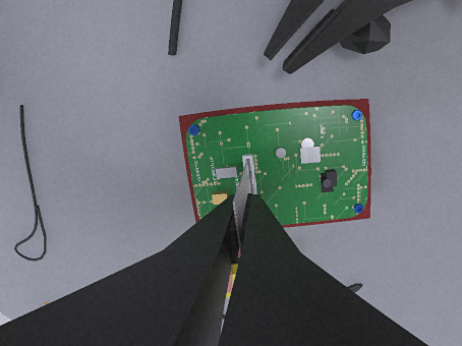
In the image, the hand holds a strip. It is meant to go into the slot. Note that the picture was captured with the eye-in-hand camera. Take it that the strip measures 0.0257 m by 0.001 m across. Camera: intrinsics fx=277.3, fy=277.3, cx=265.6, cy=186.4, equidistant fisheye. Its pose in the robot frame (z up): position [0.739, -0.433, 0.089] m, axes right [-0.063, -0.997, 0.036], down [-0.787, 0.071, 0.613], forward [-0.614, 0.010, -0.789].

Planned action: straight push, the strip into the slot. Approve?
Yes. It's lined up and straight, so slide it straight in.
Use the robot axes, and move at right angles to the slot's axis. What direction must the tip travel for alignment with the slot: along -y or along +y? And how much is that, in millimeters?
0 mm
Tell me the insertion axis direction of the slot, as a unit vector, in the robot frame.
[-0.37, -0.01, -0.93]
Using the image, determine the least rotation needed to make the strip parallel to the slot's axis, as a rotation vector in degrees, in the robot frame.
[0, 0, 0]
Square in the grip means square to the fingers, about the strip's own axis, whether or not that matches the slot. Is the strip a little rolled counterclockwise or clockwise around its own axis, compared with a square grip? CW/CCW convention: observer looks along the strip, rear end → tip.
counterclockwise
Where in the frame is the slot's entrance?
(250, 185)
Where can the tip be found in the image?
(250, 186)
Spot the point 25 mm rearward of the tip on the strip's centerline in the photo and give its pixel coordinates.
(246, 203)
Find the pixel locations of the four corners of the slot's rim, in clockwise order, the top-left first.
(245, 159), (249, 158), (255, 209), (251, 209)
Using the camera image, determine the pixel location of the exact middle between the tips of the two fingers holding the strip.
(246, 207)
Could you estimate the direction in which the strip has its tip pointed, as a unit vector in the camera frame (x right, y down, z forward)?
[0.00, -0.29, 0.96]
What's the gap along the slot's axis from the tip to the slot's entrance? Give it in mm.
2 mm
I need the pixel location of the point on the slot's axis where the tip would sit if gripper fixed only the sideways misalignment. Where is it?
(250, 186)
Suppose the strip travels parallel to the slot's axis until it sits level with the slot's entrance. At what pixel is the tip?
(250, 185)
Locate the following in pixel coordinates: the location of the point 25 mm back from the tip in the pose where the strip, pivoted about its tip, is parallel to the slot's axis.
(246, 203)
